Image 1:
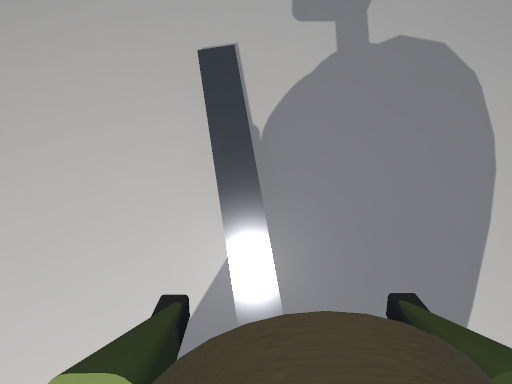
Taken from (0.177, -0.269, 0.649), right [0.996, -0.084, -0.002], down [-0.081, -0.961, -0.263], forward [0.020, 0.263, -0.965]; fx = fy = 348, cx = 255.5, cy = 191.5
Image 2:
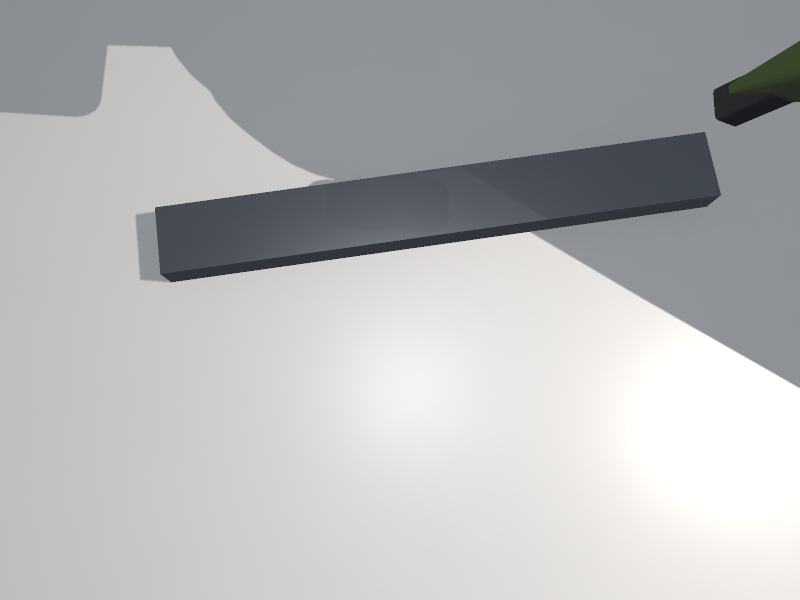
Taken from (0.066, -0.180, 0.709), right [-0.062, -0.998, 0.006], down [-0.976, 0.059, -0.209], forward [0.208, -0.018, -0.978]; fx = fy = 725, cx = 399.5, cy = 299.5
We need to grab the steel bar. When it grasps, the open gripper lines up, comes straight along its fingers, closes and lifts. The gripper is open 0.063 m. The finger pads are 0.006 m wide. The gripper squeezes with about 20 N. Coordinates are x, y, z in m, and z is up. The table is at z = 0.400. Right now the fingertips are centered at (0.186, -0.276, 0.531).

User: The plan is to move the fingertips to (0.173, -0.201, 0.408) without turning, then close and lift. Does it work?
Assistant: Yes
